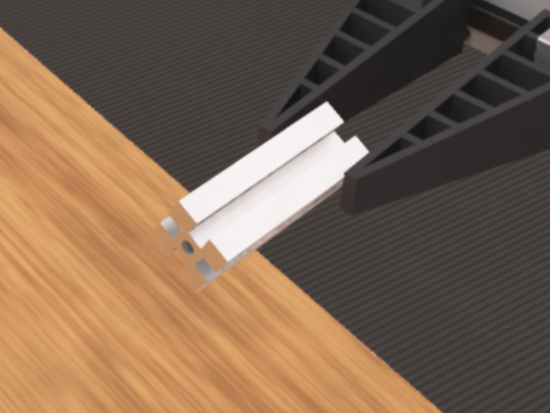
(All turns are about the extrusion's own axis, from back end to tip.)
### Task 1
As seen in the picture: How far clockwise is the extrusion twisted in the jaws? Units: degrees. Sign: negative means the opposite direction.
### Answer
29.6

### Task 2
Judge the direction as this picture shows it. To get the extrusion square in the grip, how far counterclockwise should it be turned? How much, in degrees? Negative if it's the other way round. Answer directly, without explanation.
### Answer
29.6

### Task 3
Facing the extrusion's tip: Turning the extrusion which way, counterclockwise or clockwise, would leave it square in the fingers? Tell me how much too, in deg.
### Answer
29.6 degrees counterclockwise
